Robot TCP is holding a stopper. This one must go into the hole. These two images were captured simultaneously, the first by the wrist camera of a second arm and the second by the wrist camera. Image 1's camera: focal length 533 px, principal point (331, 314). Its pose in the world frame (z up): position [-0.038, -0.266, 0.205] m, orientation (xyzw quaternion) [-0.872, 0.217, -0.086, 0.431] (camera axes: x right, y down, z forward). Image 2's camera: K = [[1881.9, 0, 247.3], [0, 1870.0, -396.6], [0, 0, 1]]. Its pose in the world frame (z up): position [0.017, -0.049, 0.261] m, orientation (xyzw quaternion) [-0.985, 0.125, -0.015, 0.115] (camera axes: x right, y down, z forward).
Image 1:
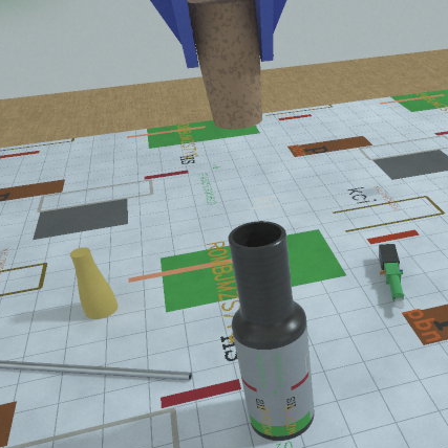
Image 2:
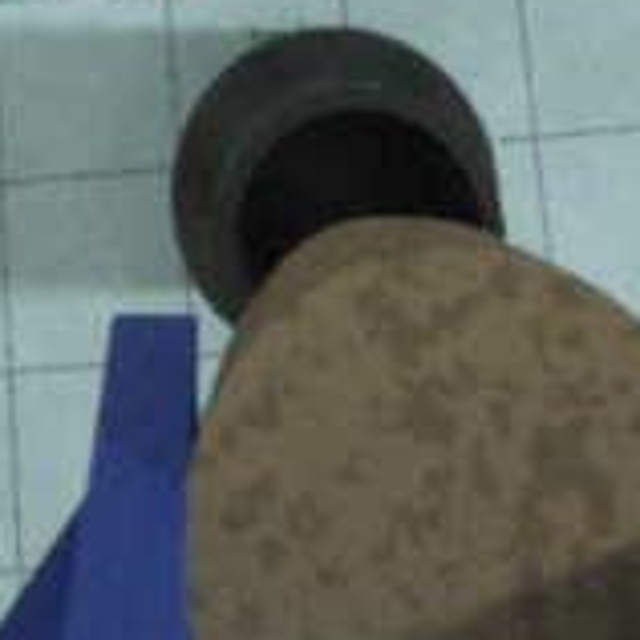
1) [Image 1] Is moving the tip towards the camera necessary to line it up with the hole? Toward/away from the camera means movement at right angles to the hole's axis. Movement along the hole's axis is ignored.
no

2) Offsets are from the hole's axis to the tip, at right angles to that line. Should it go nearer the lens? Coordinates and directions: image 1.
No

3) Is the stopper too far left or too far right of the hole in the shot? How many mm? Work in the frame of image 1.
Left, 1.1 mm

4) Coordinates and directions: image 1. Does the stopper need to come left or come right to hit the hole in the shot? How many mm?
Right, 1.1 mm

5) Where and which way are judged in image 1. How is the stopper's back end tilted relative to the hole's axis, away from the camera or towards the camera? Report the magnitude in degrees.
0 deg

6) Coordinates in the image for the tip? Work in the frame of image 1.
(238, 120)

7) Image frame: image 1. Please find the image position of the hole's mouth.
(257, 234)

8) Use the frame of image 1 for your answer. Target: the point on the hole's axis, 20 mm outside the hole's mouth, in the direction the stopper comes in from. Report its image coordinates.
(251, 191)

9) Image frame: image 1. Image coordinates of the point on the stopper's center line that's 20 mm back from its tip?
(230, 63)

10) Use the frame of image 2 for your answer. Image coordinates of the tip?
(388, 372)

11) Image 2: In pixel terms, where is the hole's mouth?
(360, 235)

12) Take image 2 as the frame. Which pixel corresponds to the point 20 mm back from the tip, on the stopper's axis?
(418, 440)

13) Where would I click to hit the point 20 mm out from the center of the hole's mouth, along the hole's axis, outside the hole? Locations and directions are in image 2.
(375, 261)

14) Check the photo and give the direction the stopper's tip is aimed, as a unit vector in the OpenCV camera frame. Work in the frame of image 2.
[0.00, 0.23, 0.97]

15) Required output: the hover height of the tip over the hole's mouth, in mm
50.1

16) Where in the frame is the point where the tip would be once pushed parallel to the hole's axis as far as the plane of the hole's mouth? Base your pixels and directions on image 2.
(346, 274)

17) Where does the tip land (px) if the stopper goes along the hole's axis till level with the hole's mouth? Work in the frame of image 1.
(255, 238)

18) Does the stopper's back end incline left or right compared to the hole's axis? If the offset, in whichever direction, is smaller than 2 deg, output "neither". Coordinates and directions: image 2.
neither
